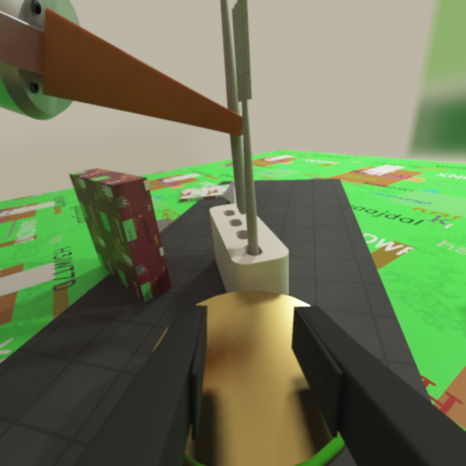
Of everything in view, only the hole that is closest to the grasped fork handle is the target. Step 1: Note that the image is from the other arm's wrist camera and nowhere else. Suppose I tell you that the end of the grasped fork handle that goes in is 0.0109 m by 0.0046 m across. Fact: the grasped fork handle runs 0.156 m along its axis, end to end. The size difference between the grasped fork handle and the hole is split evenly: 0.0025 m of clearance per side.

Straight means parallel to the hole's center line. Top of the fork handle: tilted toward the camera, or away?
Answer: Toward
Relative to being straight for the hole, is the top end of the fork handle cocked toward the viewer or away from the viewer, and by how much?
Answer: Toward the viewer, 2°
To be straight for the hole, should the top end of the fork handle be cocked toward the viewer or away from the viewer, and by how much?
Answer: Away from the viewer, 2°
